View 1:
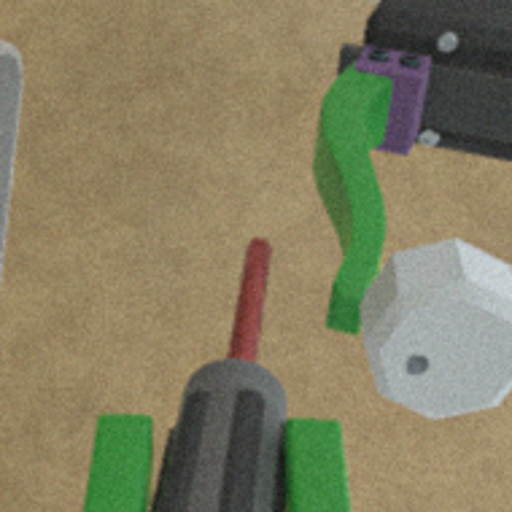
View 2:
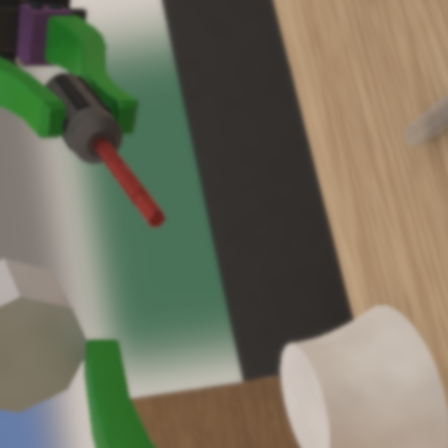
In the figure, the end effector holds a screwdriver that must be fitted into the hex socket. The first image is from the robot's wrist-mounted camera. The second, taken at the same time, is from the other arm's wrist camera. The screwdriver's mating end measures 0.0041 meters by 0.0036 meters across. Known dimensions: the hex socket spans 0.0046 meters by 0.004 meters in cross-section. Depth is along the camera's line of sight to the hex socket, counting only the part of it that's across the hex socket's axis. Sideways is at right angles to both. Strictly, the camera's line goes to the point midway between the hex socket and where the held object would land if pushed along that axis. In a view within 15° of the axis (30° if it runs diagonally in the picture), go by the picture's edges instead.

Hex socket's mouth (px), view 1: (416, 365)
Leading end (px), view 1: (259, 247)
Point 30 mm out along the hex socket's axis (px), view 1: (434, 480)
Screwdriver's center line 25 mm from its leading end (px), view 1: (246, 327)
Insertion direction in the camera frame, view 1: [0.08, -0.51, 0.86]
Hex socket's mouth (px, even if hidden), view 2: (25, 315)
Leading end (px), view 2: (157, 220)
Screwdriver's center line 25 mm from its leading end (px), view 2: (120, 170)
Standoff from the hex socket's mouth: 0.5 mm
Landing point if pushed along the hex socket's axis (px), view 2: (158, 221)
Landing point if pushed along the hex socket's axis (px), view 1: (259, 245)

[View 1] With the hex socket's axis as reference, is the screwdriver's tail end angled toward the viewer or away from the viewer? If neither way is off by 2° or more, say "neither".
neither

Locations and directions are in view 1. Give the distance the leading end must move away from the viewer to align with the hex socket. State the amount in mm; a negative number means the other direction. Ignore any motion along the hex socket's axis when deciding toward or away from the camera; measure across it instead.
24.5

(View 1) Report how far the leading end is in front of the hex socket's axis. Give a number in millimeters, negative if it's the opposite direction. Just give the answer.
24.5

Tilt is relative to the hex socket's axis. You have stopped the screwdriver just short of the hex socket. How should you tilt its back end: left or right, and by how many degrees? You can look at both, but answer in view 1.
Right, 2°

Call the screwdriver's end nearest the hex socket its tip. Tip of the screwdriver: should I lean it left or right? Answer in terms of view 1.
Left.

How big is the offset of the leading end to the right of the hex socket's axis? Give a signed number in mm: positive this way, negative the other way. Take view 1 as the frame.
-24.4

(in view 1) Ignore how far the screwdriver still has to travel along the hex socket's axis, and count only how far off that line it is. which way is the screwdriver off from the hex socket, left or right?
left
